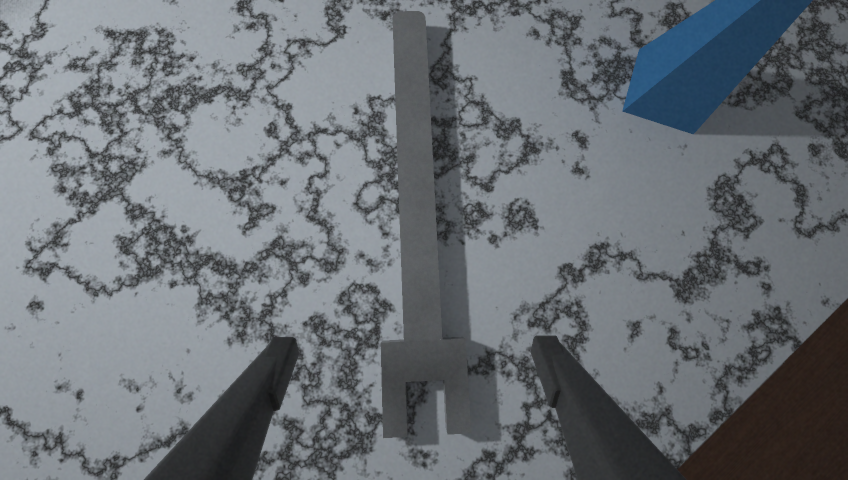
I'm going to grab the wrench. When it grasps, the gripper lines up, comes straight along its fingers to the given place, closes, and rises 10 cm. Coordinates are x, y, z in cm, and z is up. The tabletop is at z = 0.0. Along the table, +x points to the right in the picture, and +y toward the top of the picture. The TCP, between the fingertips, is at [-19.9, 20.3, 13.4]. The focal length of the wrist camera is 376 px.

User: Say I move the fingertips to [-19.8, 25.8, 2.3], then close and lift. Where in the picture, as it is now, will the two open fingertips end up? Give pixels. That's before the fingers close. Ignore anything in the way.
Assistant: [357, 240] and [477, 240]

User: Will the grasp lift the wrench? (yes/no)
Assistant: no
